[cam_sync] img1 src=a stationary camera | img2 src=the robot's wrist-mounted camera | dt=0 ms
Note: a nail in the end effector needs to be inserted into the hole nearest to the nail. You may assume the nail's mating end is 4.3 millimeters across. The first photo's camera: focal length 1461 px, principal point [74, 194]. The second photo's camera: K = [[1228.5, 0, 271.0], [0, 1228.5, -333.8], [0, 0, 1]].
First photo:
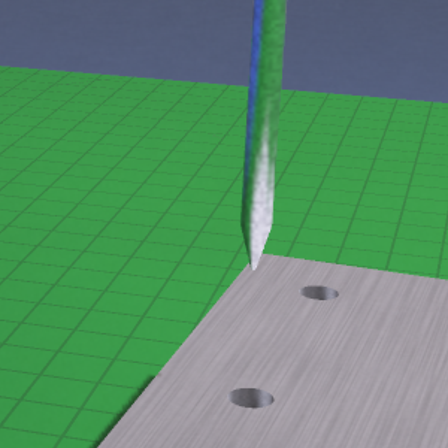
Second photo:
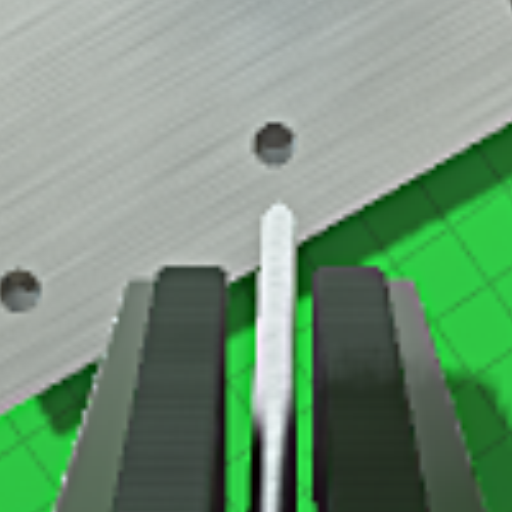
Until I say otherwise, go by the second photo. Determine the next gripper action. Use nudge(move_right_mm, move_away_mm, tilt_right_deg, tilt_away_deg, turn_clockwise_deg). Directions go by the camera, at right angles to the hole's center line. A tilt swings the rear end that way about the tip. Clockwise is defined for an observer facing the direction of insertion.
nudge(-0.7, -0.3, 0, 0, 0)
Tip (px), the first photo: [253, 269]
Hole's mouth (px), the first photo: [250, 397]
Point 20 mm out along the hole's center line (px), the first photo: [258, 264]
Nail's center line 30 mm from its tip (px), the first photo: [266, 53]
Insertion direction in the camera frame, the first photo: [-0.02, 0.95, 0.30]
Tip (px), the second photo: [279, 203]
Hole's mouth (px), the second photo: [275, 144]
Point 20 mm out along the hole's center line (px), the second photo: [274, 203]
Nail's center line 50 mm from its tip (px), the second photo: [273, 439]
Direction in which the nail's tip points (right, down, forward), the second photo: [0.02, 0.00, 1.00]
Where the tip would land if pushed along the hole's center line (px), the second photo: [279, 146]
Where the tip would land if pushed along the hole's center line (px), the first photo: [245, 398]
